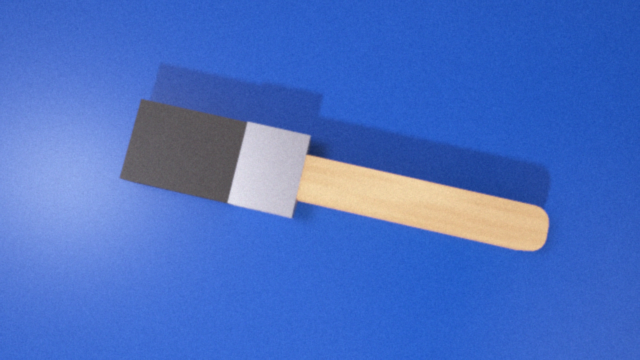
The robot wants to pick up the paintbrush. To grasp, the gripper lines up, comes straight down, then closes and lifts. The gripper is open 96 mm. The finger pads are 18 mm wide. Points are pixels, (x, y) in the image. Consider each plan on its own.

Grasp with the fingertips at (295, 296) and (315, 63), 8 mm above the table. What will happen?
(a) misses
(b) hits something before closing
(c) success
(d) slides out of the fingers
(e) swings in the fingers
c

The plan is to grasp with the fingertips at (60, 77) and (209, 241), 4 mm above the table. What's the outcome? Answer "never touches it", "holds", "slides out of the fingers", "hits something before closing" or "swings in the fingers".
slides out of the fingers

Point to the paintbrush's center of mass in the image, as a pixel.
(308, 179)
